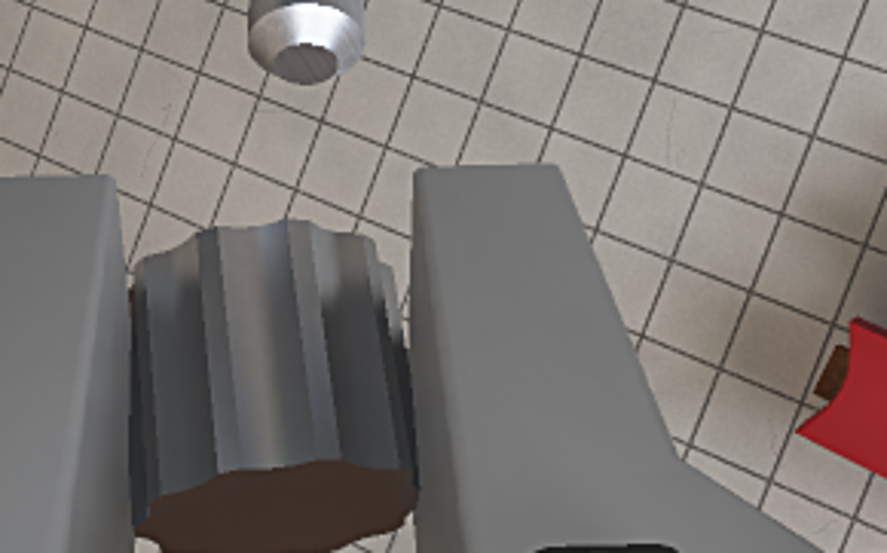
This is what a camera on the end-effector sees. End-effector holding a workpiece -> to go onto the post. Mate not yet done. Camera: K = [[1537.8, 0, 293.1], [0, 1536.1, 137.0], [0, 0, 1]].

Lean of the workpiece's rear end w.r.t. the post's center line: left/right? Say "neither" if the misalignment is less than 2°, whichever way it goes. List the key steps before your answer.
Leading end at (256, 287)
10 mm back along its center line: (272, 427)
If it were straight, that would be at (252, 422)
The difference has a component of 19.9 px right
At about 15.81 px/mm, that's 19.9 / 15.81 = 1.3 mm
Its rear end leans asin(1.3 / 10) = 7° that way, so its leading end points left
Answer: right
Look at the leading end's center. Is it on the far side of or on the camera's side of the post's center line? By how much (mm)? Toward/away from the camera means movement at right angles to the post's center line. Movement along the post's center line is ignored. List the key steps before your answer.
Leading end at (256, 287), post at (305, 64)
Gap along the axis ≈ 18.3 mm
Pushed straight on, it lands at (262, 77)
Its miss has a component of 14.0 px away from the camera
Scale that way ≈ 8.71 px/mm
Offset = 14.0 / 8.71 = 1.6 mm
Answer: far side, 1.6 mm
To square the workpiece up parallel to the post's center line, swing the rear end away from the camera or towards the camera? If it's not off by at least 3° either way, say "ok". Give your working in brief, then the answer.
Leading end at (256, 287)
10 mm back along its center line: (272, 427)
If it were straight, that would be at (252, 422)
The difference has a component of 6.4 px away from the camera
At about 7.27 px/mm, that's 6.4 / 7.27 = 0.9 mm
Its rear end leans asin(0.9 / 10) = 5° that way, so its leading end points towards the camera
Answer: towards
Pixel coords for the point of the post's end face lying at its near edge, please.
(306, 43)
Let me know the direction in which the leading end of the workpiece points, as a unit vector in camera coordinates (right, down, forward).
[-0.11, -0.84, 0.53]
